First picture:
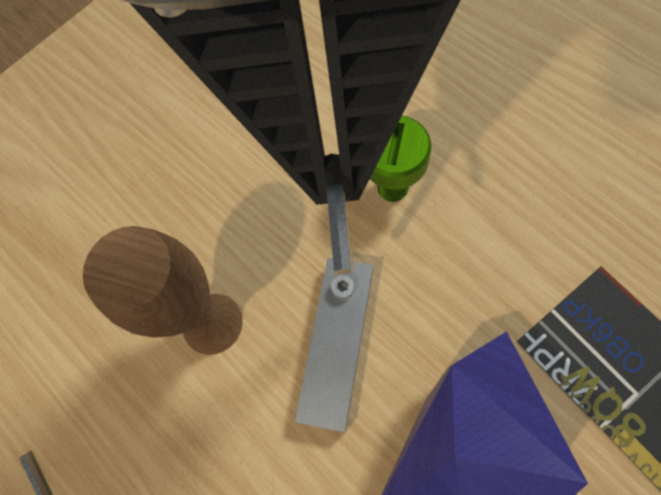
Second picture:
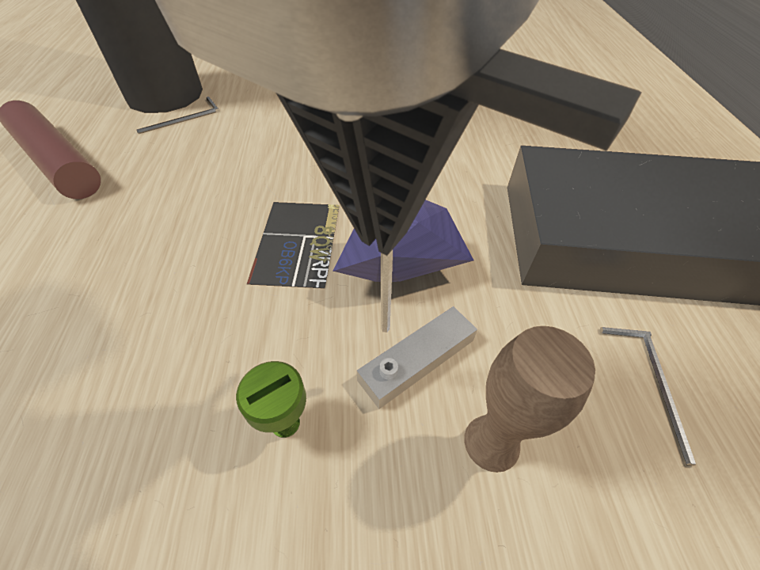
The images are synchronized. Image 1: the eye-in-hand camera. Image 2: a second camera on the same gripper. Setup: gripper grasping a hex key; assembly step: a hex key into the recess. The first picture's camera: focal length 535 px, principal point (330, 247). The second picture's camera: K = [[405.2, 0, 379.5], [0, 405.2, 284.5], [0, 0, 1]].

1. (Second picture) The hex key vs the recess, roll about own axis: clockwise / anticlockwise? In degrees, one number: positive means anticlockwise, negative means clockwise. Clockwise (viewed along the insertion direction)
16
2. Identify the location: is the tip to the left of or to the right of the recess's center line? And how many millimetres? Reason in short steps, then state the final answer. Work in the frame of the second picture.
Tip at (385, 329), recess at (388, 366)
Gap along the axis ≈ 32.3 mm
Pushed straight in, it lands at (383, 360)
Its miss has a component of 5.4 px to the left
Scale that way ≈ 1.83 px/mm
Offset = 5.4 / 1.83 = 3.0 mm
Final answer: Left, 3.0 mm
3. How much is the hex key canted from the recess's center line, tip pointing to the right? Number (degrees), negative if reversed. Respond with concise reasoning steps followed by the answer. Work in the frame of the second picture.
Tip at (385, 329)
50 mm back along its center line: (386, 262)
If it were straight, that would be at (388, 260)
The difference has a component of 1.9 px to the left
At about 2.58 px/mm, that's 1.9 / 2.58 = 0.7 mm
Its back end leans asin(0.7 / 50) = 1° that way, so its tip points to the right
Final answer: 1
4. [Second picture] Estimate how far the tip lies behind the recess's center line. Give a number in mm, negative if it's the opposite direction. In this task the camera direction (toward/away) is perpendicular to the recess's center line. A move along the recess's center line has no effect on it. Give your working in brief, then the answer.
The second picture: tip at (385, 329), recess at (388, 366)
The first picture: tip at (348, 265), recess at (342, 285)
Let g be the gap along the axis, d the offset away from the second picture's camera, and s the offset to the right in the second picture
s ≈ -2.9 mm
In the second picture it looks 17.5 mm out along the axis: 0.45 g + 0.89 d + 0.01 s = 17.5
In the first picture it looks 6.9 mm out along the axis: 0.26 g - 0.87 d - 0.43 s = 6.9
Solving: g = 32.6 mm, d = 3.2 mm
Final answer: 3.2
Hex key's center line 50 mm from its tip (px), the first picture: (340, 212)
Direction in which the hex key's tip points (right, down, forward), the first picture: [0.08, 0.35, 0.93]
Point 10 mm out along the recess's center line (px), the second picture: (389, 357)
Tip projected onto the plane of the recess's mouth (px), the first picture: (352, 287)
